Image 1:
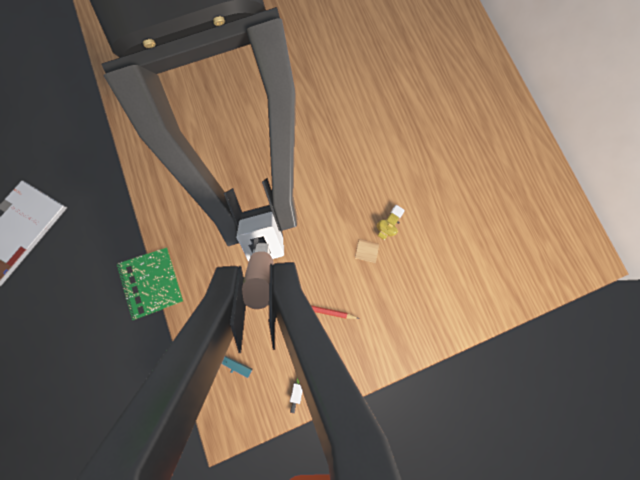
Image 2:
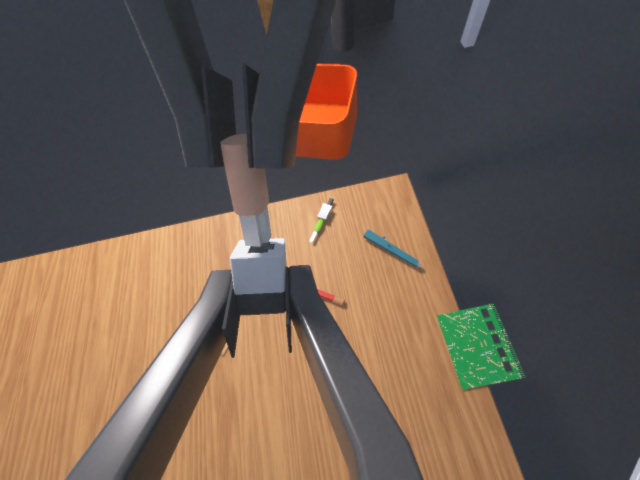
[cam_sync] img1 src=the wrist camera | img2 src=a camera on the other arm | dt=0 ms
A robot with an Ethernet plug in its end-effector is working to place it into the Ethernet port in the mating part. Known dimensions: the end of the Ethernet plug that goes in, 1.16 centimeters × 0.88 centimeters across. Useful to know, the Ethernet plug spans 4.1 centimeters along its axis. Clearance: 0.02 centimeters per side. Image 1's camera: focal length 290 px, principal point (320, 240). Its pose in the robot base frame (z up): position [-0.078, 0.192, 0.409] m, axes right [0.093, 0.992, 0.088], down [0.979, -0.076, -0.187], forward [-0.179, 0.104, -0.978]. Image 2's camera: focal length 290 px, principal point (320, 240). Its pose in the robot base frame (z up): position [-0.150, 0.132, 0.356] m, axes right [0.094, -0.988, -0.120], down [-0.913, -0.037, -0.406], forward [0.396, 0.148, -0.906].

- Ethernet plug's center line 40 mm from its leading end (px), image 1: (257, 292)
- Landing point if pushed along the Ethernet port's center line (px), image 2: (258, 244)
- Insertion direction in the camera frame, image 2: [0.01, 0.94, 0.33]

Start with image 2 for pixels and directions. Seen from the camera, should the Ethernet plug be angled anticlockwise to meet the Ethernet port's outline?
Yes

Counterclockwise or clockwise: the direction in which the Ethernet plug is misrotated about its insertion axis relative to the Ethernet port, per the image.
clockwise
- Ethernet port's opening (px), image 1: (260, 246)

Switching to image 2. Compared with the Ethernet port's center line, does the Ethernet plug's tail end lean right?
No
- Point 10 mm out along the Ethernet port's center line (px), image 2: (257, 224)
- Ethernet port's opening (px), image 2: (259, 247)
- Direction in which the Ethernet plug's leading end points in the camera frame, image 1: [-0.10, -0.38, 0.92]
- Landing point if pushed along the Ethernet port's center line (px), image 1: (264, 249)
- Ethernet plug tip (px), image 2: (257, 239)
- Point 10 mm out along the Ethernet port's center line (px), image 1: (260, 257)
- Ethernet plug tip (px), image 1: (263, 252)

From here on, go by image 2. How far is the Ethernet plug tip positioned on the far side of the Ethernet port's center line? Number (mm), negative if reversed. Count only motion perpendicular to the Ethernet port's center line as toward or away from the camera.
2.9

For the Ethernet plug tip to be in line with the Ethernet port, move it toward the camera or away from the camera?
Toward
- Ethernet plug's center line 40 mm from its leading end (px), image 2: (241, 143)

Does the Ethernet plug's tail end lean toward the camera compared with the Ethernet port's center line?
Yes

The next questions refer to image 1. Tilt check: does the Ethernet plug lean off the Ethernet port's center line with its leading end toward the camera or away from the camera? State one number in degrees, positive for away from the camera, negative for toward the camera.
13

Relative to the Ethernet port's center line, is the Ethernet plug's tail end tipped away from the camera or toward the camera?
Toward
